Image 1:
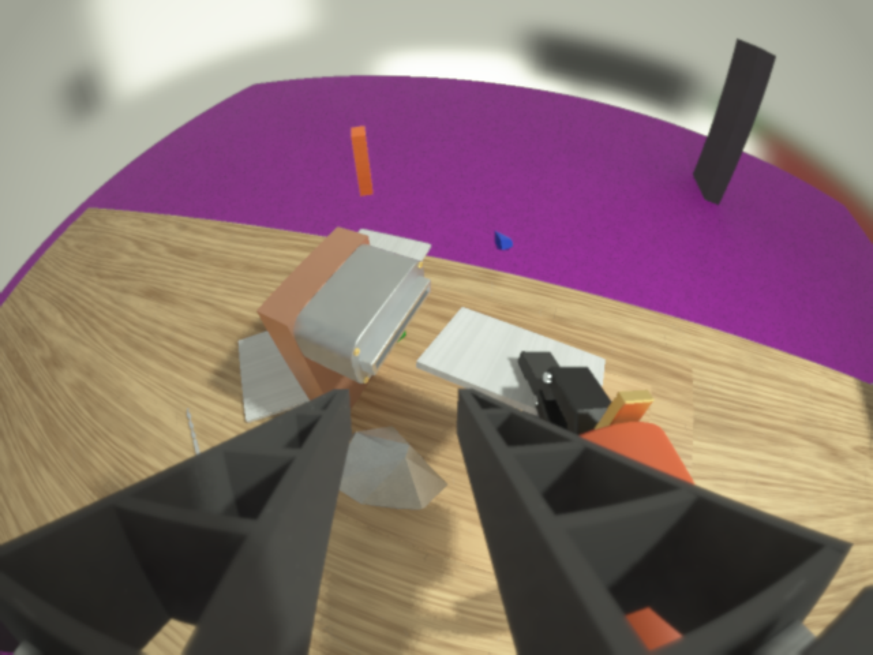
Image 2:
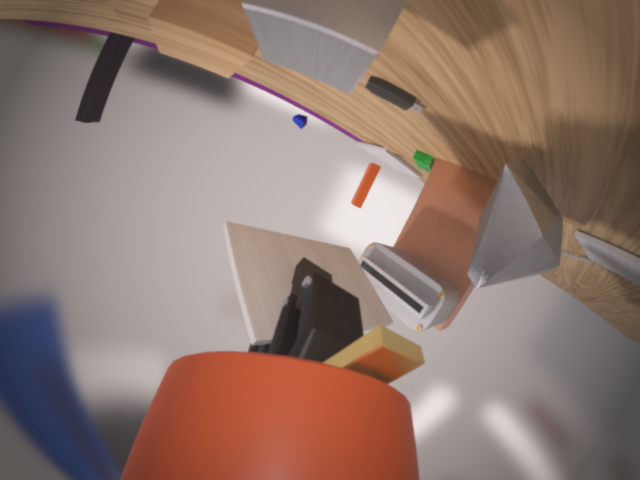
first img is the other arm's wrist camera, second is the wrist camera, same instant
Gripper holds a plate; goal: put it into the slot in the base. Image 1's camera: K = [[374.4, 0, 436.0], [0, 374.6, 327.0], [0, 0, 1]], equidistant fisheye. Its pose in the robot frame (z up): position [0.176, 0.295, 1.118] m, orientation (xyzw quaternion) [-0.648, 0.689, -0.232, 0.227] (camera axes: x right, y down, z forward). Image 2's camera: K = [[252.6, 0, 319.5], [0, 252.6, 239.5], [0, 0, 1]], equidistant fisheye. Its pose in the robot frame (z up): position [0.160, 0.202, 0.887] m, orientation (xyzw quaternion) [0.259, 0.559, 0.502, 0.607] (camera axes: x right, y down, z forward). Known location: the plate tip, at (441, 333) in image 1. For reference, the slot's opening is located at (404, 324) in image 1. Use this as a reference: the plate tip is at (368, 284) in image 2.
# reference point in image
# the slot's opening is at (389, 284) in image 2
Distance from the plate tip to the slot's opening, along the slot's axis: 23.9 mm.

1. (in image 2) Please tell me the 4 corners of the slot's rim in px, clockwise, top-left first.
(362, 259), (423, 307), (419, 313), (359, 265)

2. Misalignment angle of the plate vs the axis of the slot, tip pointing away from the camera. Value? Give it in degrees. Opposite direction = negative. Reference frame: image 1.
0

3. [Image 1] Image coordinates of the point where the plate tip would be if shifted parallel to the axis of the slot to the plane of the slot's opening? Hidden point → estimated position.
(405, 320)

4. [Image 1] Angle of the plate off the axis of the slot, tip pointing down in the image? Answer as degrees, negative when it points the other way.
0

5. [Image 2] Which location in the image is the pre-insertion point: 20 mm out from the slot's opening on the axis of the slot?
(374, 284)

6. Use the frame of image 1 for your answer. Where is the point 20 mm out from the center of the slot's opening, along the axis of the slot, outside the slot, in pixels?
(433, 335)

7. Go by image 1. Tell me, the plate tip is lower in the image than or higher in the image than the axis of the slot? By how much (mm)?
2.7 mm higher

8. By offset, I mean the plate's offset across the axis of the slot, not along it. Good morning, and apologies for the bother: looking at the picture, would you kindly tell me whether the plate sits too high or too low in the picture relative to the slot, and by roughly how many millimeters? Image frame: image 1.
Too high, by 2.7 mm

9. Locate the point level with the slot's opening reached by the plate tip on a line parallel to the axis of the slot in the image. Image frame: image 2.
(386, 285)

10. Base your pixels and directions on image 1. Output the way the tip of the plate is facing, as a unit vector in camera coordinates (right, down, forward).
[-0.90, -0.34, 0.28]

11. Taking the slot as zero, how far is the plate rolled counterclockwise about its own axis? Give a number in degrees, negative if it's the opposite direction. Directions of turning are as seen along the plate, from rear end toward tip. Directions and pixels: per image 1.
-19

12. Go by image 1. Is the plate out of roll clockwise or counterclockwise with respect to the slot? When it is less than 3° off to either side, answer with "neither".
clockwise

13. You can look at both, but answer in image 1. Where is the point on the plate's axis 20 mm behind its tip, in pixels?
(472, 345)

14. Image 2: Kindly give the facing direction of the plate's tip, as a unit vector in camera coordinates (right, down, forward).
[0.72, 0.16, 0.67]
